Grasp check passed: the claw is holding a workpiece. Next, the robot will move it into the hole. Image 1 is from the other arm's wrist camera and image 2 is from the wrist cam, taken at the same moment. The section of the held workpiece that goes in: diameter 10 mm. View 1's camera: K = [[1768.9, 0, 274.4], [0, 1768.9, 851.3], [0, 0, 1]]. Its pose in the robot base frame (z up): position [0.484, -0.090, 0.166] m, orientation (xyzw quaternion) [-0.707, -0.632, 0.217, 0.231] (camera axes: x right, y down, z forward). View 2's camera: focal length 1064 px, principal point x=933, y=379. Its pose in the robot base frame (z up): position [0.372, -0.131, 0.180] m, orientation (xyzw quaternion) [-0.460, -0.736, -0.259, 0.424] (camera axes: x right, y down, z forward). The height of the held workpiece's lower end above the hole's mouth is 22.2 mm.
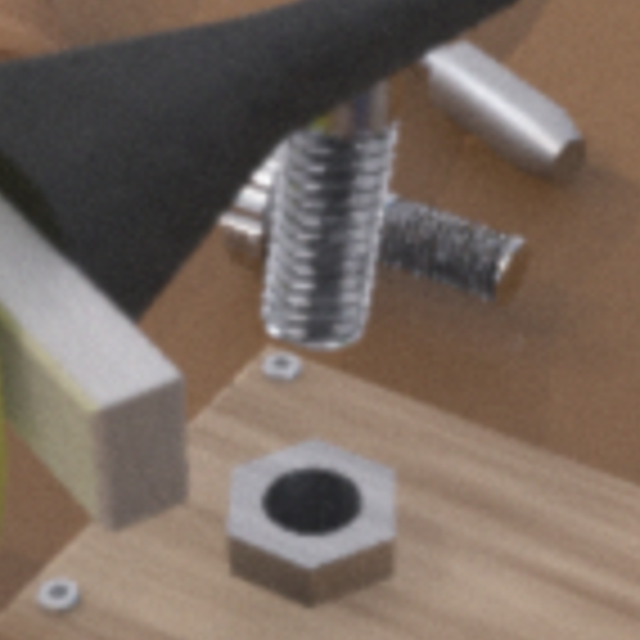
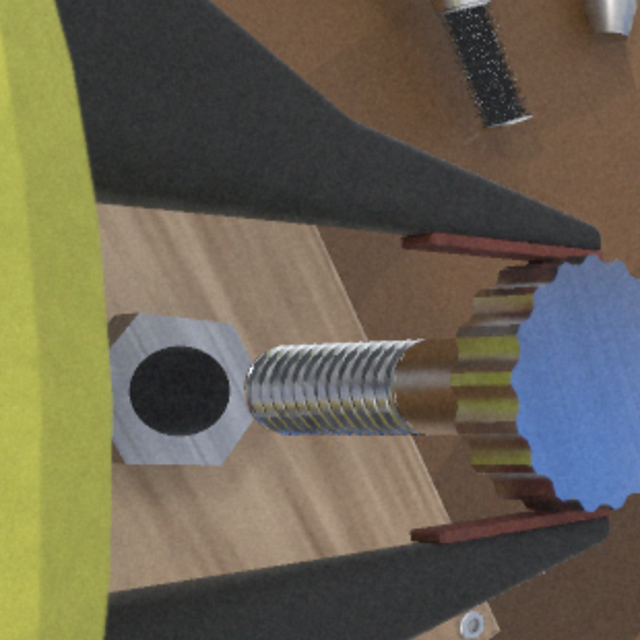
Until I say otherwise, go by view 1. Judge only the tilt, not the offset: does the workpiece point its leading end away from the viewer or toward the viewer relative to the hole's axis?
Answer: Toward
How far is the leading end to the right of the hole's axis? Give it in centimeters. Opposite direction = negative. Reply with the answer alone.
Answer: 0.00
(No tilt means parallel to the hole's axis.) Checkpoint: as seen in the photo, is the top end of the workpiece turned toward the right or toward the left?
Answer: right
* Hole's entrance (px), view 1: x=312, y=501
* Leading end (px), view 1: x=312, y=324
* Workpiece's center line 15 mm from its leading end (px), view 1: x=334, y=175
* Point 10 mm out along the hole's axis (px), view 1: x=312, y=426
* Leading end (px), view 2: x=285, y=390
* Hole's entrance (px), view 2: x=181, y=391
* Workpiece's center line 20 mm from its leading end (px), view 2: x=424, y=387
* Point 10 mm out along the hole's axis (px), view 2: x=225, y=390
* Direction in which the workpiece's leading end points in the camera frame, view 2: [-0.93, 0.02, 0.37]
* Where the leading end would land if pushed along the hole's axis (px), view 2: x=181, y=391
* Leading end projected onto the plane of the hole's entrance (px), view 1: x=312, y=501
